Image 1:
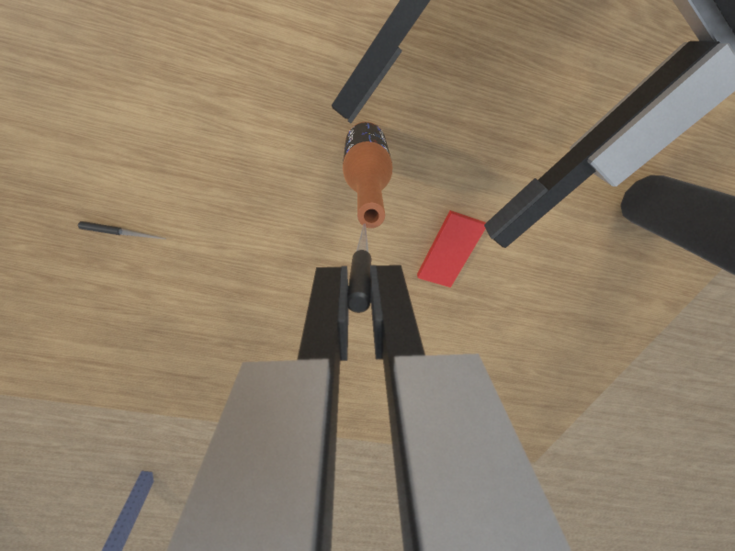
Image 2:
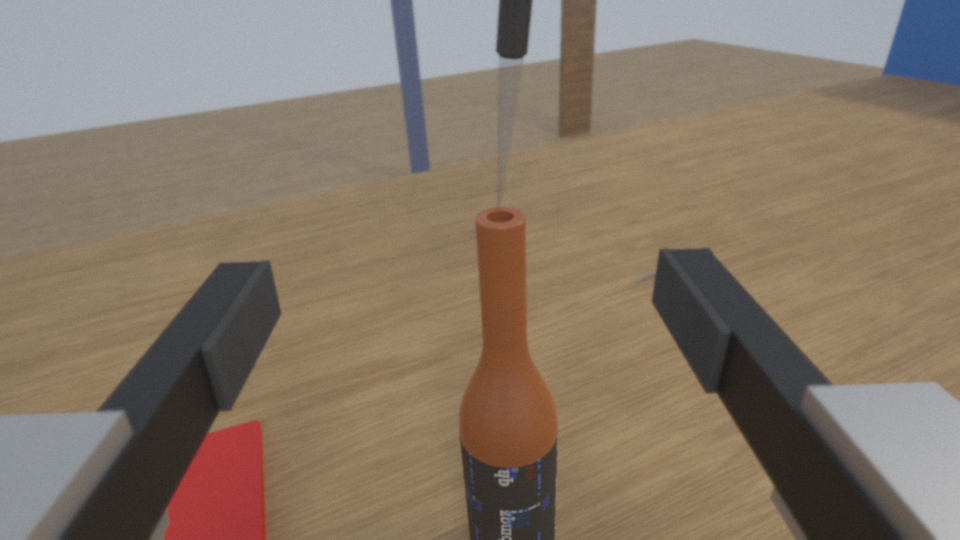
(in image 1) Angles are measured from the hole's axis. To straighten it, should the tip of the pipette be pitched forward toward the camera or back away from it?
The tip should be pitched forward toward the camera.
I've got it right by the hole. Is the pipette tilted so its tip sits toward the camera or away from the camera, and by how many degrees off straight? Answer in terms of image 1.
Tip away from the camera, 6.9°
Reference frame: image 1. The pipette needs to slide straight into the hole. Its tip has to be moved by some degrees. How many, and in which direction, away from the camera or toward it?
6.9 degrees, toward the camera.
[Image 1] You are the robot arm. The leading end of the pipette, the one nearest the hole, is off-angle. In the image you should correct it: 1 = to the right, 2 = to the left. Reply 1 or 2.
2
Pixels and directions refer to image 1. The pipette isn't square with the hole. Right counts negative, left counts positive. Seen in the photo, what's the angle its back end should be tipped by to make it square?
-2.0°
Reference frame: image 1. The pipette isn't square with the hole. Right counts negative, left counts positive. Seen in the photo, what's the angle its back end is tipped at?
2.0°
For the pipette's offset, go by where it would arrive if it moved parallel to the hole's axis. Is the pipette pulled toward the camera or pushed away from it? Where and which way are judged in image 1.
pushed
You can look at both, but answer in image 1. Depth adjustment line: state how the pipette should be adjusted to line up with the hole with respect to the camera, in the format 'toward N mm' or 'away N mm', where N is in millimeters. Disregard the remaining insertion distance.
toward 5 mm
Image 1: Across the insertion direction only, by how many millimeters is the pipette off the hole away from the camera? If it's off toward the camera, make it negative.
+5 mm
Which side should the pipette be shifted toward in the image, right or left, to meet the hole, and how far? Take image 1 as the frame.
Right, 4 mm
